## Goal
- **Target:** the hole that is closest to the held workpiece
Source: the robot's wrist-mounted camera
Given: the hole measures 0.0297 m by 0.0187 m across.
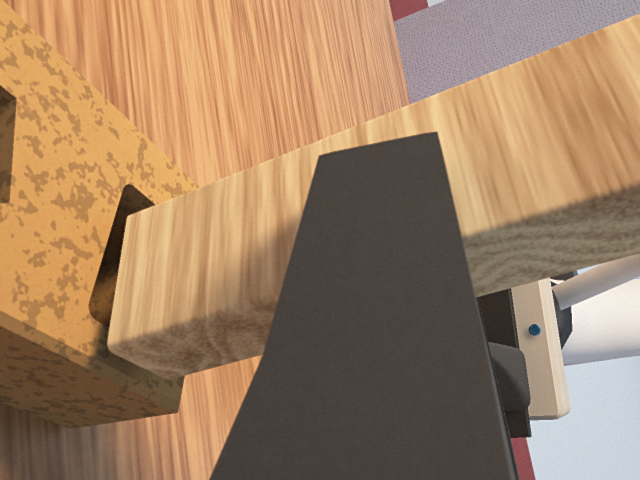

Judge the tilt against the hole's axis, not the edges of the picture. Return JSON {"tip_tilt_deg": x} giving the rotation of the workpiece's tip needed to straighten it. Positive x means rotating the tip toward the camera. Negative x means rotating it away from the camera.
{"tip_tilt_deg": -4}

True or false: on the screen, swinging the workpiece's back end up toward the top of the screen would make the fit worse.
True

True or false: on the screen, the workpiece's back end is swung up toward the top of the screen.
True

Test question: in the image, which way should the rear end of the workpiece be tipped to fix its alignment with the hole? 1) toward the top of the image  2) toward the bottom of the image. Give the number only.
2

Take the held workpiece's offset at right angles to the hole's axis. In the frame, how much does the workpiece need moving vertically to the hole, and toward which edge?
6 mm, toward the top edge

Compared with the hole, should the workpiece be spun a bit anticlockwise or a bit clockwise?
clockwise

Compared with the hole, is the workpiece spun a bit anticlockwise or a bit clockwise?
anticlockwise

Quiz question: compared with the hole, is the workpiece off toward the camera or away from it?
Toward it

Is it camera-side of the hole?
Yes.

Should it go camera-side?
No.
